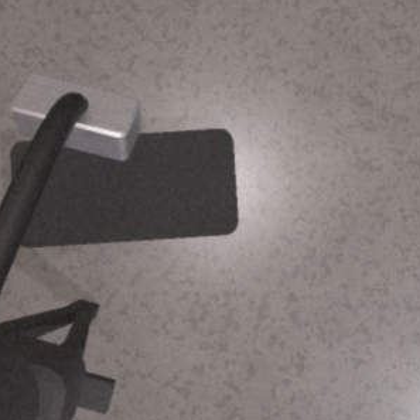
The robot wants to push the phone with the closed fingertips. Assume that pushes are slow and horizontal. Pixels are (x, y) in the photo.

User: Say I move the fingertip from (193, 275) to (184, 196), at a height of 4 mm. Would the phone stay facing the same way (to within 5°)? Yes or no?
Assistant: No
